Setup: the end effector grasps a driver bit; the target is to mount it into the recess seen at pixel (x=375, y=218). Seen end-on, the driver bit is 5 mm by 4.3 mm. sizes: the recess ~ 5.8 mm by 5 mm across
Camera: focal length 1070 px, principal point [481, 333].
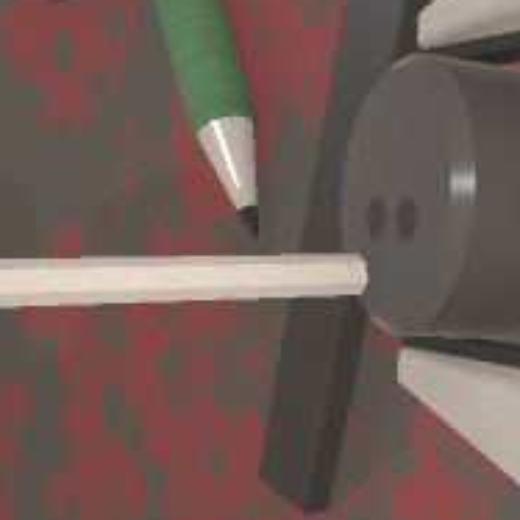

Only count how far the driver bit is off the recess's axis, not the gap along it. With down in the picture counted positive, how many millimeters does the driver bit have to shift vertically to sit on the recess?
-6.8 mm
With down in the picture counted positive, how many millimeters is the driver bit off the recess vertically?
6.8 mm
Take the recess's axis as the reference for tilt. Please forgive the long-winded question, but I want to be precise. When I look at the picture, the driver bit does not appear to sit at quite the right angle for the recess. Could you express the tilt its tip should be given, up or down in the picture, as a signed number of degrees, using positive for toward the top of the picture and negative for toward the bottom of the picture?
-4°
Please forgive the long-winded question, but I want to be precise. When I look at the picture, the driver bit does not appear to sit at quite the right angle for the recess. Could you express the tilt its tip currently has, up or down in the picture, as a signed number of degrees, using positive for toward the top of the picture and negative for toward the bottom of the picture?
+4°
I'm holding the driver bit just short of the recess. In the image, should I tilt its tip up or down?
Down
